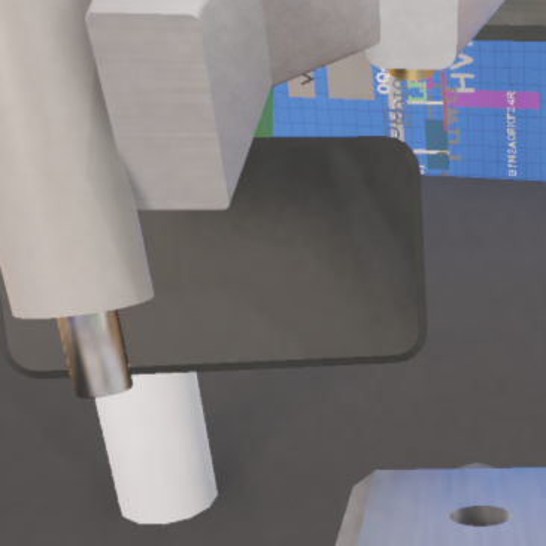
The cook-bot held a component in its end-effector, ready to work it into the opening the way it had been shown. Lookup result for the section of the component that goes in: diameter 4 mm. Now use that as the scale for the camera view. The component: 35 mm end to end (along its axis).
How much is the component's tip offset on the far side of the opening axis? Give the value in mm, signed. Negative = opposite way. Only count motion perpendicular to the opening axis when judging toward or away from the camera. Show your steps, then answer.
Tip at (104, 390), opening at (480, 515)
Gap along the axis ≈ 9.1 mm
Pushed straight in, it lands at (119, 510)
Its miss has a component of 30.9 px away from the camera
Scale that way ≈ 4.47 px/mm
Offset = 30.9 / 4.47 = 6.9 mm
Answer: +6.9

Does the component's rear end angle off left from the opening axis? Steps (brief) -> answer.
Tip at (104, 390)
20 mm back along its center line: (37, 94)
If it were straight, that would be at (69, 94)
The difference has a component of 30.4 px left
At about 16.45 px/mm, that's 30.4 / 16.45 = 1.8 mm
Its rear end leans asin(1.8 / 20) = 5° that way, so its tip points right
Answer: yes

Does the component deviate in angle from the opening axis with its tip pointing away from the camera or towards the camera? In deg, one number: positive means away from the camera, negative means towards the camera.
+1

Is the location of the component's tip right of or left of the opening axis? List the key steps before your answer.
Tip at (104, 390), opening at (480, 515)
Gap along the axis ≈ 9.1 mm
Pushed straight in, it lands at (119, 510)
Its miss has a component of 360.7 px left
Scale that way ≈ 13.88 px/mm
Offset = 360.7 / 13.88 = 26.0 mm
Answer: left

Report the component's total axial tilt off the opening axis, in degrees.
5
